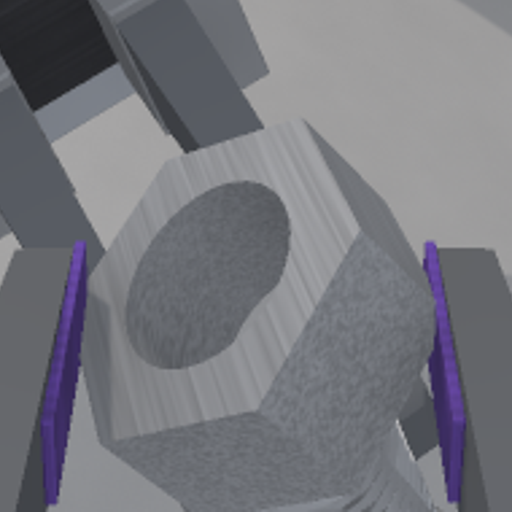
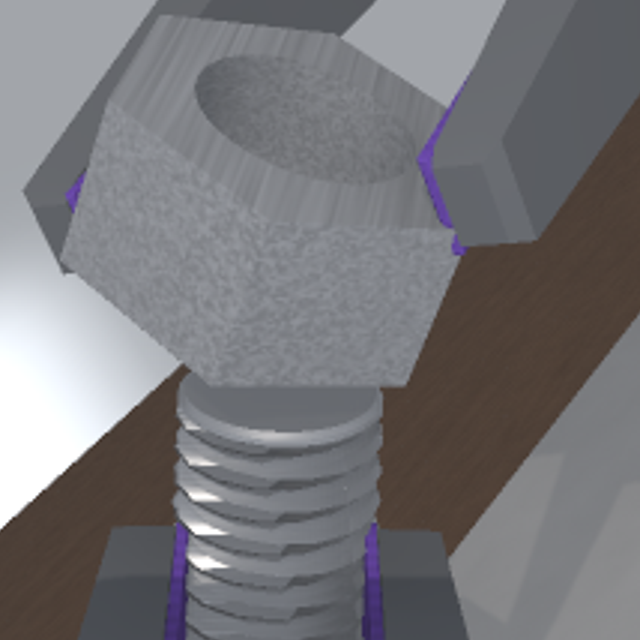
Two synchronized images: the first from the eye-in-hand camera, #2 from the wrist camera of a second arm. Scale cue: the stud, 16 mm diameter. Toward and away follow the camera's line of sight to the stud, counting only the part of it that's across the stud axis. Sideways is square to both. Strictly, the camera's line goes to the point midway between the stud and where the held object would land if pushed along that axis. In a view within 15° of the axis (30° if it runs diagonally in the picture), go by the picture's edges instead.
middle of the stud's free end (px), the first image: [300, 420]
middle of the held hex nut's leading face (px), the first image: [301, 354]
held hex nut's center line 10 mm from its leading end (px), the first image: [232, 293]
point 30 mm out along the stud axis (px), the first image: [202, 230]
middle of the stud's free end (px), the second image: [280, 387]
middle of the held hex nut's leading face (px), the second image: [250, 270]
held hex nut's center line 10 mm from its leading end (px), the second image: [291, 158]
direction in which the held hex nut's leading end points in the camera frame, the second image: [-0.31, 0.86, 0.40]
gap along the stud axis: 9.0 mm
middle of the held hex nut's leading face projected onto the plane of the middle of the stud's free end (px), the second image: [246, 384]
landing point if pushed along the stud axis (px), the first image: [326, 405]
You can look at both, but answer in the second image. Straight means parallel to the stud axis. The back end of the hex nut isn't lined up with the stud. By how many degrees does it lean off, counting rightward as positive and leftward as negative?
+15°
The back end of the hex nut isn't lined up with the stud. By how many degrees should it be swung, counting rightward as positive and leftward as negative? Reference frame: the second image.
-15°
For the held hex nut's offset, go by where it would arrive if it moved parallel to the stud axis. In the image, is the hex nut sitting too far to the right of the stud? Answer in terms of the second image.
No
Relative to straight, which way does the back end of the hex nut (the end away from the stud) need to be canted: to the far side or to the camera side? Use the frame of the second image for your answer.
Far side
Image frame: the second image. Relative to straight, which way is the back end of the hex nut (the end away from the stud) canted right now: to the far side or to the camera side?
Camera side
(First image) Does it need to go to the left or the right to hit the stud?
left
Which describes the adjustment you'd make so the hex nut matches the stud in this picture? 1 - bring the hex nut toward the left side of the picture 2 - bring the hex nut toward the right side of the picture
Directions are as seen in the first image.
1
